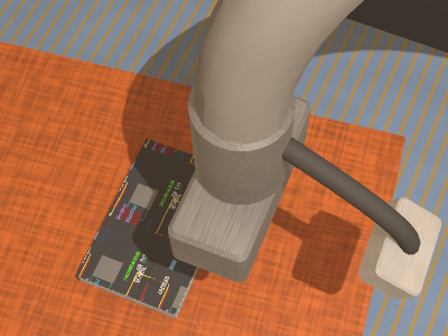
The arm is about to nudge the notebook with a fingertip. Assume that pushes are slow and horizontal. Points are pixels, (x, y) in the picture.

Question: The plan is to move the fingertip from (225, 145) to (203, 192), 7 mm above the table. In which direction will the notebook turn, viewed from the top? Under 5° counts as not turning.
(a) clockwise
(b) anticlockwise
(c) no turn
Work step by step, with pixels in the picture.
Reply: In the picture, it goes mostly down.
The center of mass is at (160, 224).
The push's line passes right of the center of mass.
Pushing down, right of the center of mass, turns it clockwise.
Answer: a
